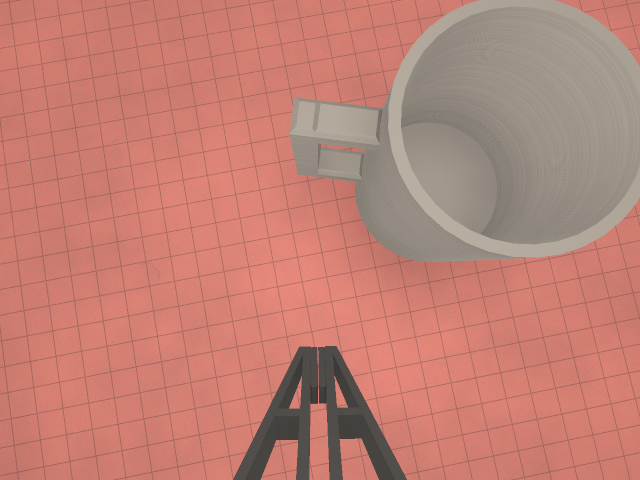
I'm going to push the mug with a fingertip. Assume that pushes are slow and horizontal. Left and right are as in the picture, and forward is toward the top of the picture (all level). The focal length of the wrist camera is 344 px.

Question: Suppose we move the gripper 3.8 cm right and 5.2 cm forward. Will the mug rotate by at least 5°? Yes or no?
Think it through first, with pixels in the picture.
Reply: The push goes from (317, 354) to (438, 185).
In the picture, it goes mostly up.
The center of mass is at (439, 168). Projected to the push's height, it's at (473, 141).
The push's line passes through the center of mass.
Pushing up, through the center of mass, slides it with almost no turn.
Answer: No

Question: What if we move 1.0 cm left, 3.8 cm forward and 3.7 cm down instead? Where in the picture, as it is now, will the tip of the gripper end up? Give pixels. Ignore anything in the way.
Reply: (293, 239)

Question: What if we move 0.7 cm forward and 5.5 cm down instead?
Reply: (317, 308)

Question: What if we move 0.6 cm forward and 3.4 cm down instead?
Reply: (317, 318)

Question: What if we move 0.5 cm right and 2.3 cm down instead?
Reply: (331, 339)
